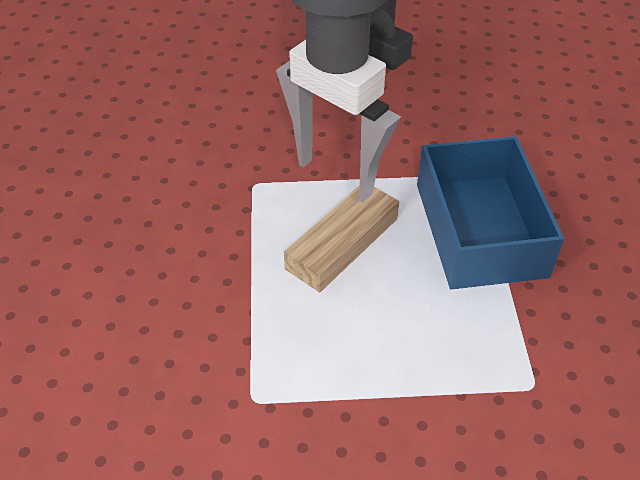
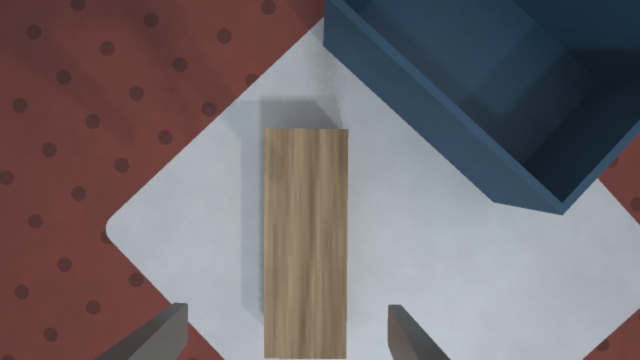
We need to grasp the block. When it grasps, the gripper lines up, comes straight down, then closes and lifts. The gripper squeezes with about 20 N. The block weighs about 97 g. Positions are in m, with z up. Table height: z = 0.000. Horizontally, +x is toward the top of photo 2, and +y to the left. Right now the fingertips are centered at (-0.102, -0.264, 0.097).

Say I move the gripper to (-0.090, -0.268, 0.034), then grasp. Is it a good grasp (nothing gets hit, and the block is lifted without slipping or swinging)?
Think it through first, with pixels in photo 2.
Open fingertips: (241, 243) and (369, 244)
Their height above the table: 0.034 m
Way in: clear.
Between the pads: nothing. They close 0.006 m short of it.
Answer: No.

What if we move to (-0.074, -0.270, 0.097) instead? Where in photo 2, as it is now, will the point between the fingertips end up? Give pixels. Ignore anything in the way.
(305, 240)

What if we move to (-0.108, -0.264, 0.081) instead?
(291, 316)

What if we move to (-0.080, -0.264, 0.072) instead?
(293, 241)

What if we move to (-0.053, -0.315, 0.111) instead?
(457, 178)

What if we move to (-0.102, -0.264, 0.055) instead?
(296, 281)

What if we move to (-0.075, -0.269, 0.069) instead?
(305, 228)

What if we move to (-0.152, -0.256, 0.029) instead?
(285, 353)
